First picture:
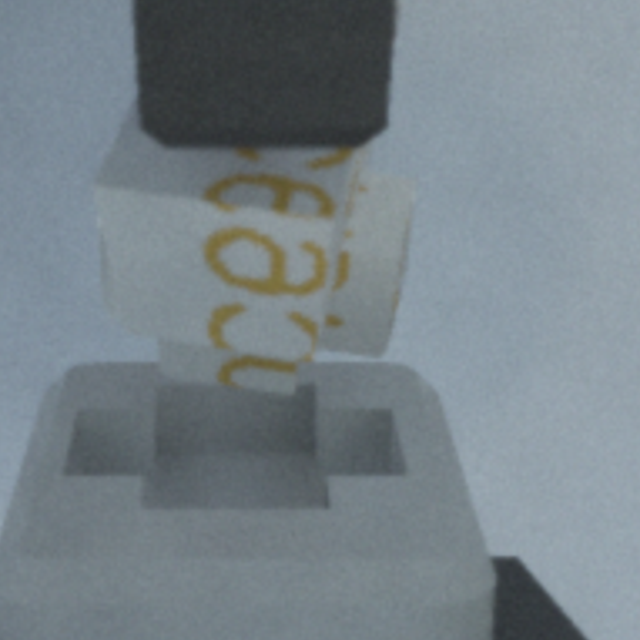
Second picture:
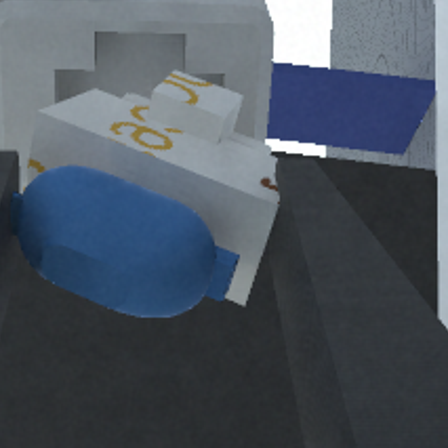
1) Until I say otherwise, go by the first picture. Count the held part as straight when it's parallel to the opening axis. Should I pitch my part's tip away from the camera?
No.

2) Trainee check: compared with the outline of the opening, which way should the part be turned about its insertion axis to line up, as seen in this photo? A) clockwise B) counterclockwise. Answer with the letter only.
B

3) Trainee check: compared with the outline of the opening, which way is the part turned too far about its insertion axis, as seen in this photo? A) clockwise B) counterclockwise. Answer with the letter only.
A

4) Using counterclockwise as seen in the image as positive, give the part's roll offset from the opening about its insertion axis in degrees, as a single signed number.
-11.9

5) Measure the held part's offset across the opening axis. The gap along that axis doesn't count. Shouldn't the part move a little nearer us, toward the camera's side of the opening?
Yes

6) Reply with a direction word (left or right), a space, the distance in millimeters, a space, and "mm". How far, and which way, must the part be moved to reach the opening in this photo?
left 1.6 mm

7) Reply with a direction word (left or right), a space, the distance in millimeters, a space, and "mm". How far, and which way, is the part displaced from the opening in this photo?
right 1.6 mm

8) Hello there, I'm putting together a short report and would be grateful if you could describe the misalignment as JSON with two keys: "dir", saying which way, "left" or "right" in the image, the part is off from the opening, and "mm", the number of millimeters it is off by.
{"dir": "right", "mm": 1.6}

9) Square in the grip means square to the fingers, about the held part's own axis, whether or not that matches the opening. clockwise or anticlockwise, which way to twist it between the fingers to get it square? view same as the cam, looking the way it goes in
anticlockwise
